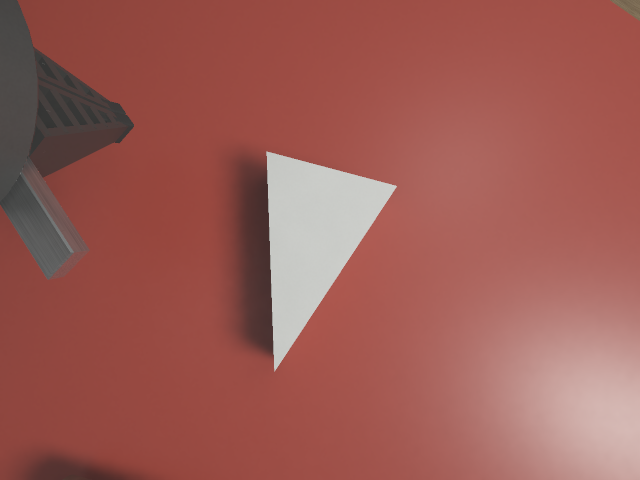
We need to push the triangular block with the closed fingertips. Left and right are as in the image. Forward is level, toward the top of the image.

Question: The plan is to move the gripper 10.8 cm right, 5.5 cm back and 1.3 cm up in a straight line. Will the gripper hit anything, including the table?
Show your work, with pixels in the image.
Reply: Path of the gripper's tip: (119, 123) to (365, 240)
Height above the table: 2.9 cm to 4.1 cm
Nothing is in the way.
Answer: No.
